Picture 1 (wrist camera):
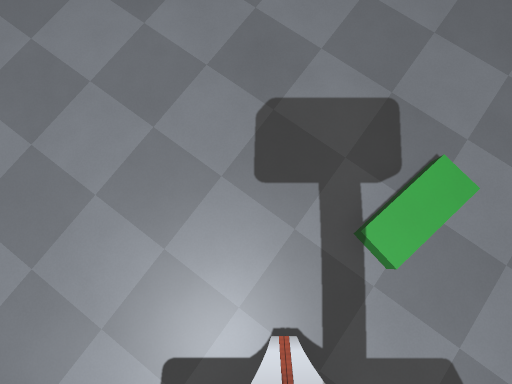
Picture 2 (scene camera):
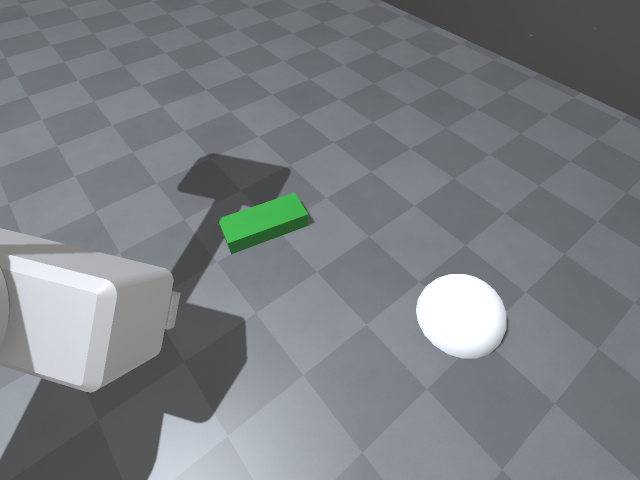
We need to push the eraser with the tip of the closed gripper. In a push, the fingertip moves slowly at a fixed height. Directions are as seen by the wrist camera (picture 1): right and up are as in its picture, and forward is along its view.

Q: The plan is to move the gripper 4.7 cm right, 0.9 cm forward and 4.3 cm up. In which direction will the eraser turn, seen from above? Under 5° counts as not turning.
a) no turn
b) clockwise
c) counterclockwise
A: a

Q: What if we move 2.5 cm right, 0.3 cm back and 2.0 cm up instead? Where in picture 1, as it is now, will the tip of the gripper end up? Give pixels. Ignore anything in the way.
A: [345, 292]

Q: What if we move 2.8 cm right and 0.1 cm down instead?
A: [351, 340]
